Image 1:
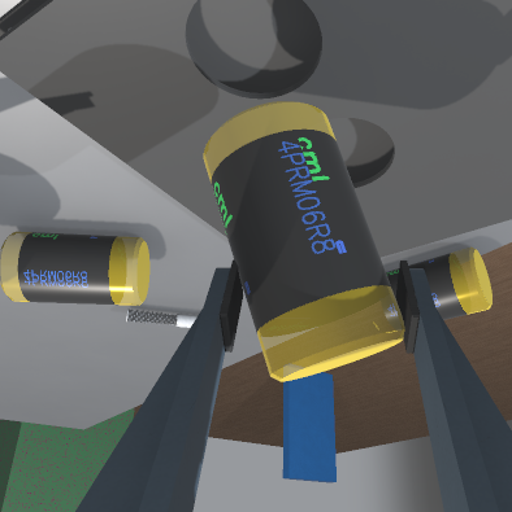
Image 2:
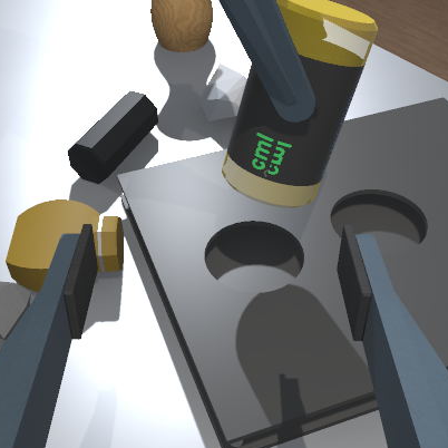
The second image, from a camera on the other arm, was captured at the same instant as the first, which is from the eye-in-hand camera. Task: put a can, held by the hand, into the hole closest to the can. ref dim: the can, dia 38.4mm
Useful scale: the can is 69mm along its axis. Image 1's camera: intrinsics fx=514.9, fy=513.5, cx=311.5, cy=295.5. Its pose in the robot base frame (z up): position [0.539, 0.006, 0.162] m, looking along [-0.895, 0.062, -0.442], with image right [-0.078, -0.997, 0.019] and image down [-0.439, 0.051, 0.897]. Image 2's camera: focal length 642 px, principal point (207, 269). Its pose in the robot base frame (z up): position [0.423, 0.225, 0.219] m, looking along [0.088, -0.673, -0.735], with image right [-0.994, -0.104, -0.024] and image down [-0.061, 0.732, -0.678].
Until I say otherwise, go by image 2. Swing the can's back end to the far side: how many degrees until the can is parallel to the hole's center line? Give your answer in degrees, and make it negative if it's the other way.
-16
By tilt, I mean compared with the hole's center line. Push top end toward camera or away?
toward
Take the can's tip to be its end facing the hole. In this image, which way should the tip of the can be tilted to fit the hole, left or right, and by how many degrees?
Right, 14 degrees
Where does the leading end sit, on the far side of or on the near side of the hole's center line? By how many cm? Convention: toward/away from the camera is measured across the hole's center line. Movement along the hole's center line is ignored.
far side, 0.36 cm
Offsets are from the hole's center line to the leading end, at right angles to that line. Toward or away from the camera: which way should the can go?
Toward the camera
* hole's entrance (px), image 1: (254, 45)
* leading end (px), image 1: (265, 138)
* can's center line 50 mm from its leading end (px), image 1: (318, 294)
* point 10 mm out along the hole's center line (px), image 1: (253, 67)
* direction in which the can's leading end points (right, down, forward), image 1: [-0.31, -0.93, 0.22]
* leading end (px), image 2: (267, 186)
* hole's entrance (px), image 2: (254, 254)
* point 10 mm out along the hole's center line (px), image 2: (254, 238)
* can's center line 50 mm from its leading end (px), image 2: (308, 61)
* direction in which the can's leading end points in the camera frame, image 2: [-0.24, 0.82, 0.52]
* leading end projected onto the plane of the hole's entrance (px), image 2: (263, 249)
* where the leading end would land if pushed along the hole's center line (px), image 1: (267, 55)
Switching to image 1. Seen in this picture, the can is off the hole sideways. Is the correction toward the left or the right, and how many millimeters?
Toward the left, 4.3 mm
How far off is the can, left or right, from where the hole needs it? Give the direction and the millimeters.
4.3 mm right
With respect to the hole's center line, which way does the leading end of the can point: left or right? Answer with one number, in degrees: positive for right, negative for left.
-19
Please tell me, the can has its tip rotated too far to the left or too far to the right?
Too far to the left.
